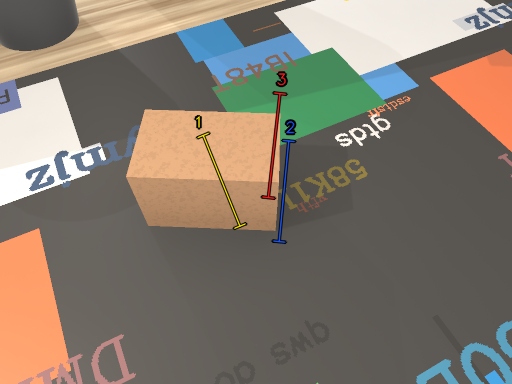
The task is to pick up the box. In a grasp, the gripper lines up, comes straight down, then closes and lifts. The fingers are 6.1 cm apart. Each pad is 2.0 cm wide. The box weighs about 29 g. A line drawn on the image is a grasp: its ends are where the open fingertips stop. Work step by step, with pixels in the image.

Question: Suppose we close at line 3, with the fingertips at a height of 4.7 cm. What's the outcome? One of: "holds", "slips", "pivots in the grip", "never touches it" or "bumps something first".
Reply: Open fingertips: (268, 197) and (280, 93)
Way in: clear.
Between the pads: nothing. They close 0.4 cm short of it.
Answer: never touches it
